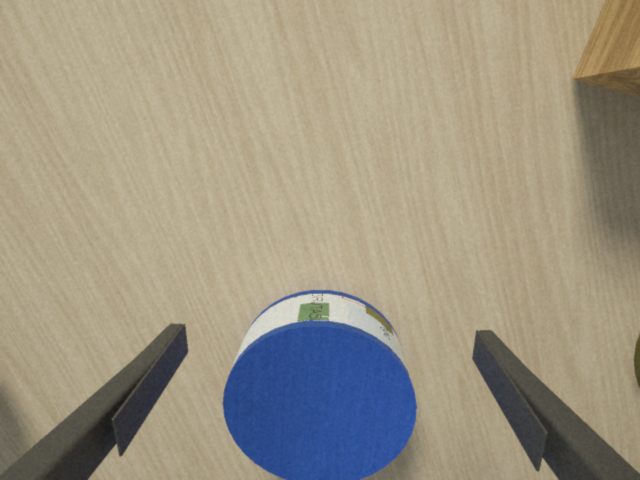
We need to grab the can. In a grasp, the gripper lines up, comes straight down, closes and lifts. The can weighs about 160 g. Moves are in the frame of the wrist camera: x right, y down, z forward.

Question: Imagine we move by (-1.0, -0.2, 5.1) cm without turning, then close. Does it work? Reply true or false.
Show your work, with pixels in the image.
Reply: Open fingertips: (205, 303) and (403, 306)
Their height above the table: 1.9 cm
Way in: clear.
The fingers overlap it by 1.6 cm from their tips.
They only catch its edge, so the first finger pushes it aside.
Answer: false

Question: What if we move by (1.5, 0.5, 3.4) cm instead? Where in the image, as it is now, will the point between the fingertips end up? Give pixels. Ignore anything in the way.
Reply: (365, 331)

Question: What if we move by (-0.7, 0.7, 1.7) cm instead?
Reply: (307, 349)

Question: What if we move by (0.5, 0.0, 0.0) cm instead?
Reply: (344, 341)

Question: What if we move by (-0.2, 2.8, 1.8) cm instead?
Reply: (322, 406)
